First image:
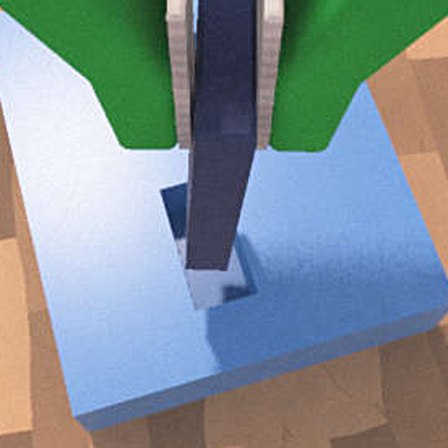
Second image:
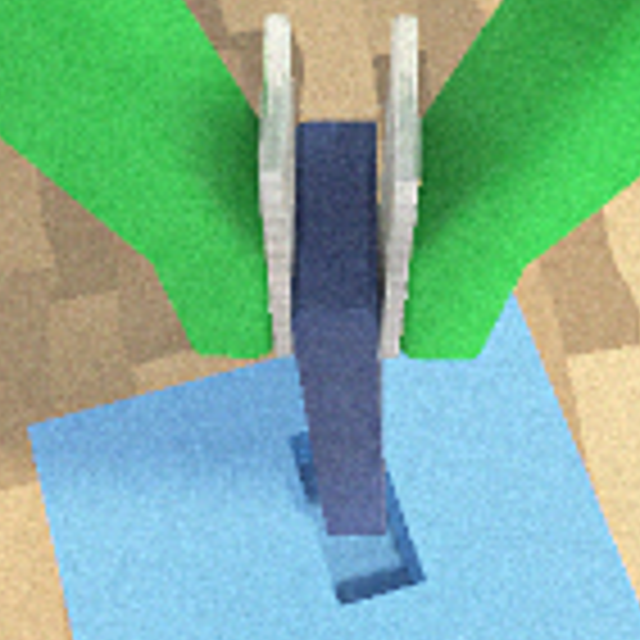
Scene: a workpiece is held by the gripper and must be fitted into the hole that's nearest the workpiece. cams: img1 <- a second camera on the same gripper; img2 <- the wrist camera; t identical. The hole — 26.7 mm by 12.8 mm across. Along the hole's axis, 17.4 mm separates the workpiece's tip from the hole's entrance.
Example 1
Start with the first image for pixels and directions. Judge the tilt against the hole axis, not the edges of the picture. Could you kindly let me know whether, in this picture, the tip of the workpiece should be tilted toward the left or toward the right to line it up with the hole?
The tip should be tilted toward the right.
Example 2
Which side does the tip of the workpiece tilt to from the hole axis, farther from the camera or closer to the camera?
farther
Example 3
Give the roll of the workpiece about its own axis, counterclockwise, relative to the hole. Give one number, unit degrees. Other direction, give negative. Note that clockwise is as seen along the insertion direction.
-18
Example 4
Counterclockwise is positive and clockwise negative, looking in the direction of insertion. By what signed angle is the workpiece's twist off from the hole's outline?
-18°
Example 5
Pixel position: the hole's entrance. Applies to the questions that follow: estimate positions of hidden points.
(207, 240)
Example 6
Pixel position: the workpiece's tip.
(207, 214)
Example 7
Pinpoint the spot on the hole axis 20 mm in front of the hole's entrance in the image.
(206, 204)
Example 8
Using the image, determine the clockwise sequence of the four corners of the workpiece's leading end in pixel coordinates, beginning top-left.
(192, 164), (223, 165), (222, 267), (189, 266)
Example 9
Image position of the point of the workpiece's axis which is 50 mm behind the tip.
(222, 95)
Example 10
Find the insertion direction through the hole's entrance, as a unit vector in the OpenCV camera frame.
[0.02, 0.41, 0.91]
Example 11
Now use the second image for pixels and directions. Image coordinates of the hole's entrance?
(354, 507)
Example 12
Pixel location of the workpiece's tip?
(356, 459)
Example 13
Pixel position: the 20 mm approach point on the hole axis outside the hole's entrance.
(357, 460)
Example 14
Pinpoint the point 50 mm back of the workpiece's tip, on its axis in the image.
(339, 270)
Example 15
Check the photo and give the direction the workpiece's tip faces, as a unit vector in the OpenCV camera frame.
[0.07, 0.44, 0.90]
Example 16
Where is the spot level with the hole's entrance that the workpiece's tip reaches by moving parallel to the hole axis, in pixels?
(353, 500)
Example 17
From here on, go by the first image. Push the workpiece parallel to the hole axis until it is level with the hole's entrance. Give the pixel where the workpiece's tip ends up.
(208, 244)
